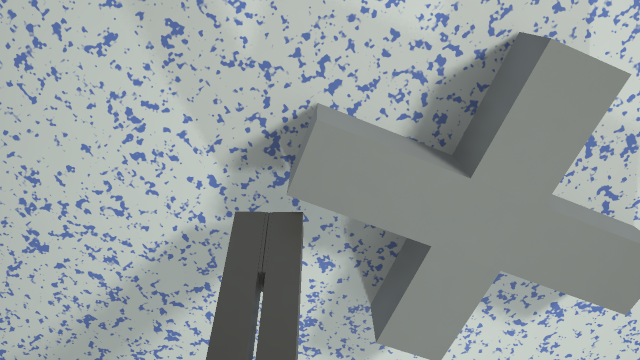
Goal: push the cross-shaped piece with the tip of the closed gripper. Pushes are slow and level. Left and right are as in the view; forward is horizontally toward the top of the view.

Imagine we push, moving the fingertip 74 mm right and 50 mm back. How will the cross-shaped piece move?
It slides, and turns counterclockwise by about 40° (seen from above).

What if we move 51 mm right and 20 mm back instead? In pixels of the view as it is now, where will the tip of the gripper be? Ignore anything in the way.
(419, 272)
